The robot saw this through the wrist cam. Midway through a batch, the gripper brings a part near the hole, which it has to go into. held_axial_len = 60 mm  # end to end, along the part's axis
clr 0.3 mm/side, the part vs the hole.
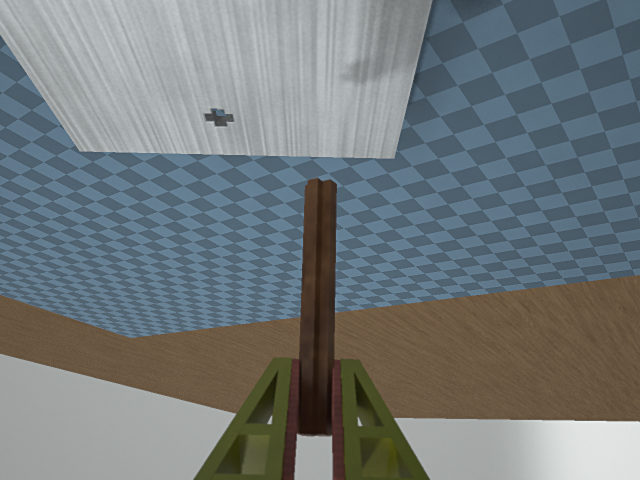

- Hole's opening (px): [219, 118]
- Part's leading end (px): [320, 183]
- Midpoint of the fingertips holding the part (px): [316, 373]
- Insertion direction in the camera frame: [0.02, -0.90, 0.43]
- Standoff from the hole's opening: 28 mm
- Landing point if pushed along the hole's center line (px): [322, 95]
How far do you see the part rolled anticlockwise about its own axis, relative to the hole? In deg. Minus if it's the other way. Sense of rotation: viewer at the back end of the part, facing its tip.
32
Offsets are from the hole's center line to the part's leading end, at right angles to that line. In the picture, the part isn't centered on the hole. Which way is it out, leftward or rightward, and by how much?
Rightward, 29 mm
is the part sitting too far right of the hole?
yes
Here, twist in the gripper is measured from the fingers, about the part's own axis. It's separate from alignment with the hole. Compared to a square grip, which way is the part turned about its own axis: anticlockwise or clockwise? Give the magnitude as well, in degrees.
Anticlockwise, 32 degrees
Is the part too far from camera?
No
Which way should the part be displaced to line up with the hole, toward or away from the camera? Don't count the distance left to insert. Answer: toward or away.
away
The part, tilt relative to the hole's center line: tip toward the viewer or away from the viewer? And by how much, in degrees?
Toward, 8 degrees
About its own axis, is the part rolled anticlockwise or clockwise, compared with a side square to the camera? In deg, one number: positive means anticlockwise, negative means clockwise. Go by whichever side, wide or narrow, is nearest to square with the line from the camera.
32
